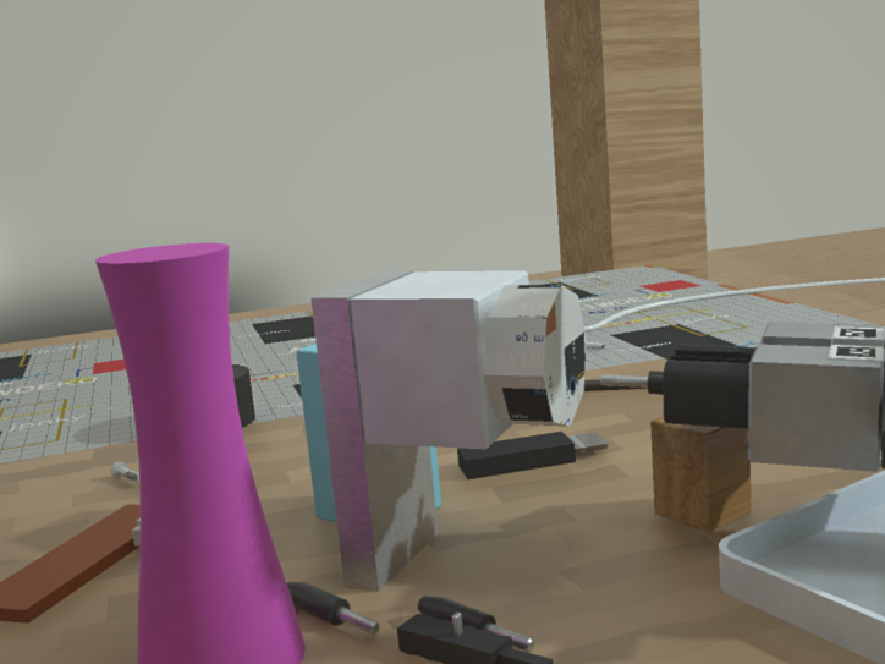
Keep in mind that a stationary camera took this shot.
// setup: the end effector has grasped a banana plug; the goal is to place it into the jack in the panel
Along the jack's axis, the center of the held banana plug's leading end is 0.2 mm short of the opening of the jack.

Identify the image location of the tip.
[601, 379]

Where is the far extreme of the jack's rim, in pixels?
[574, 385]

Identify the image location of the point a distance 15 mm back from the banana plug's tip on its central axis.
[641, 381]

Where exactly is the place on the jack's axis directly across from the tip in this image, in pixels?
[573, 385]

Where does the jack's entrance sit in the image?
[572, 385]

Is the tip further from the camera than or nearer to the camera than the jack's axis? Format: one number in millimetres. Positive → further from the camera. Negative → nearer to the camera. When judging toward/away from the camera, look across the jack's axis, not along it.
34.2

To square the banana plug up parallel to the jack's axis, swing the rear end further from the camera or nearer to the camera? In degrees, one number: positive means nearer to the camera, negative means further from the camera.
1

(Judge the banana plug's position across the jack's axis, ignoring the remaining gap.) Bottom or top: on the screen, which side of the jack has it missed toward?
top

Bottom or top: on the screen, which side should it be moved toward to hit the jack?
bottom

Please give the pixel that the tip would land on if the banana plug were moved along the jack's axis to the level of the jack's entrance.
[600, 379]

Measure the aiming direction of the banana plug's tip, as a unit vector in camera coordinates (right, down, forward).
[-0.95, -0.04, 0.32]

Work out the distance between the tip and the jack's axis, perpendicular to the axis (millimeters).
34.3
